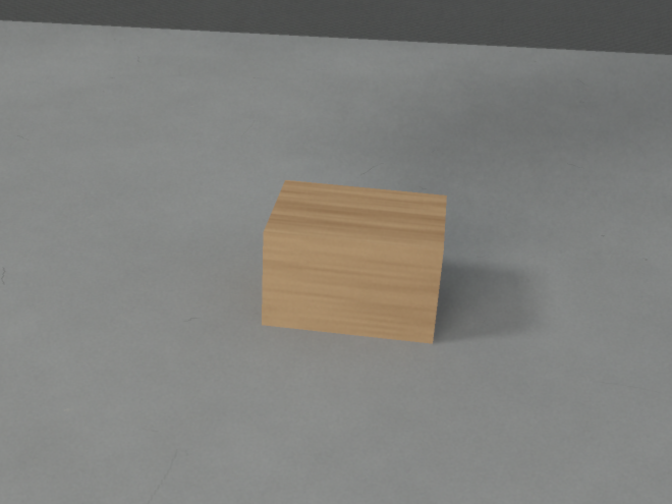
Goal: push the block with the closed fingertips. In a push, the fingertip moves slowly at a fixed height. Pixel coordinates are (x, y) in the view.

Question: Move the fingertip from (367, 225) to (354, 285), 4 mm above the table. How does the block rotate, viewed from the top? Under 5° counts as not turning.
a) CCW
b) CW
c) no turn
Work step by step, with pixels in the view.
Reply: In the view, it goes mostly down.
The center of mass is at (356, 258). Projected to the push's height, it's at (354, 288).
The push's line passes through the center of mass.
Pushing down, through the center of mass, slides it with almost no turn.
Answer: c
